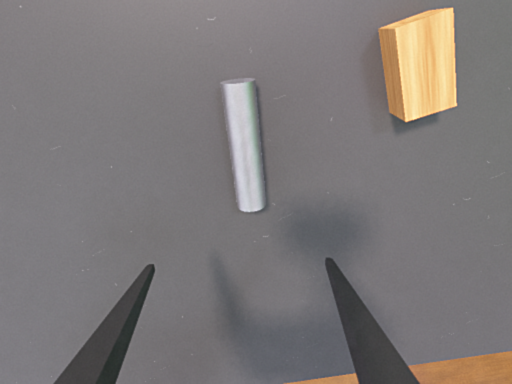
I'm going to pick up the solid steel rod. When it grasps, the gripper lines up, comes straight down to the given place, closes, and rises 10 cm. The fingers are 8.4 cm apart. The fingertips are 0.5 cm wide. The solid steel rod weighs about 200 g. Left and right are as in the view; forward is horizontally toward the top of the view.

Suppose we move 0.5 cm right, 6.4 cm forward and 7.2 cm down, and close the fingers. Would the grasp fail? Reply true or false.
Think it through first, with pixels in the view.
Open fingertips: (180, 104) and (318, 98)
Their height above the table: 0.6 cm
Way in: clear.
The fingers overlap it by 1.4 cm from their tips.
Width at the pads: 1.9 cm
Once gripped, the pads press on it head-on.
Weight: about 200 g
Center of mass: (245, 148), 2.8 cm horizontally from the middle of where it's gripped
The pads can hold that.
Answer: false

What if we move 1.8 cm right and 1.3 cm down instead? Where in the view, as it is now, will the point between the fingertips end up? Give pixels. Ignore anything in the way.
(275, 246)
